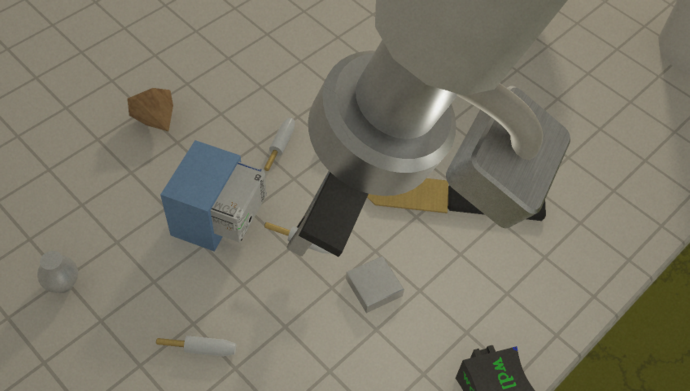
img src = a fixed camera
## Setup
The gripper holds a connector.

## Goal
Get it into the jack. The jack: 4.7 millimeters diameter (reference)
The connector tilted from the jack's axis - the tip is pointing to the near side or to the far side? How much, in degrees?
Can't tell exactly from this view: somewhere between 16 degrees to the near side and 15 degrees to the far side. I'd look again from closer, or from another side.
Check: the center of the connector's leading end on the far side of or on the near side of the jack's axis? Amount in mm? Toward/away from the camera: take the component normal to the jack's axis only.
Can't tell exactly from this view: somewhere between 5.0 mm to the near side and 5.0 mm to the far side. A closer look or another angle would help.
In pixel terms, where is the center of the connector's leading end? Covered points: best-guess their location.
(265, 224)
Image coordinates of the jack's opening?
(250, 219)
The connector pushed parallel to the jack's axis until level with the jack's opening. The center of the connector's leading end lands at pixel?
(250, 219)
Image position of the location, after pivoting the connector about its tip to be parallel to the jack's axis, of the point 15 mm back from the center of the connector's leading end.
(286, 232)
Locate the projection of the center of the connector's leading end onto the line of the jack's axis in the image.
(265, 224)
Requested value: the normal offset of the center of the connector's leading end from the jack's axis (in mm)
0.0 mm
